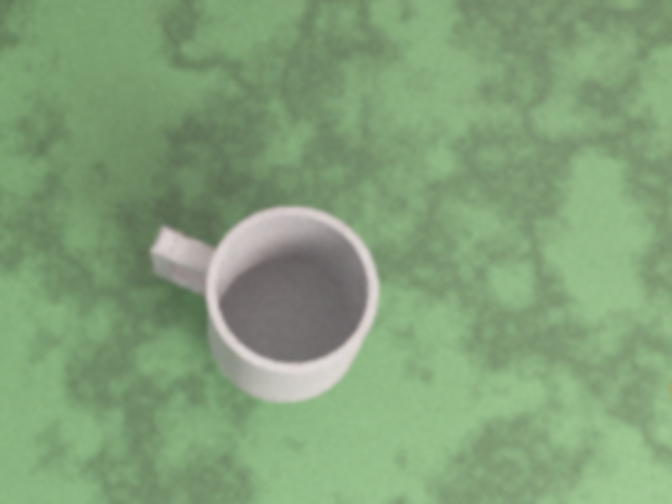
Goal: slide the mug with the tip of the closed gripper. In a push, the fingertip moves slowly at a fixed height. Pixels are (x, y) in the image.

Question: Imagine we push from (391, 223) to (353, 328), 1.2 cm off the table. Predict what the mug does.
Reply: It slides, and turns clockwise by about 30° (seen from above).
